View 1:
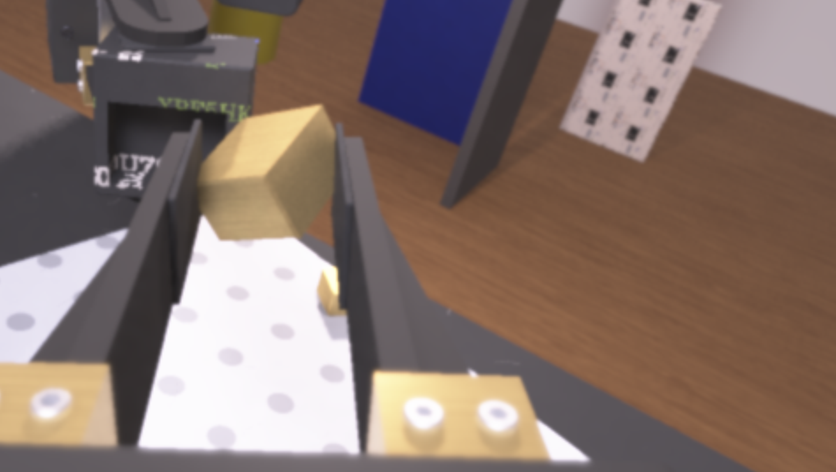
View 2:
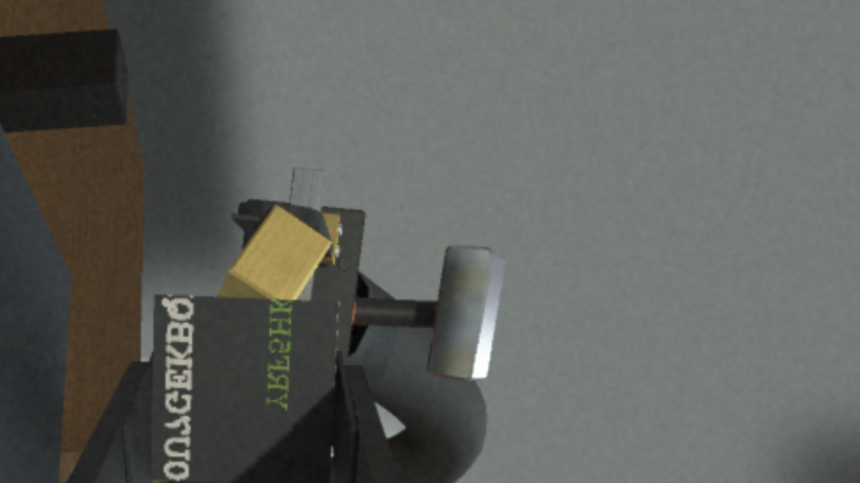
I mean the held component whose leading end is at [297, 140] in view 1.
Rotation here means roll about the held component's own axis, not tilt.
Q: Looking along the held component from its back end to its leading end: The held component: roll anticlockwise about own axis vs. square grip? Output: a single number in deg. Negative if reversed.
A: 30
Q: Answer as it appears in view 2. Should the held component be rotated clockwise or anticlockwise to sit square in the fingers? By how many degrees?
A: 30° anticlockwise
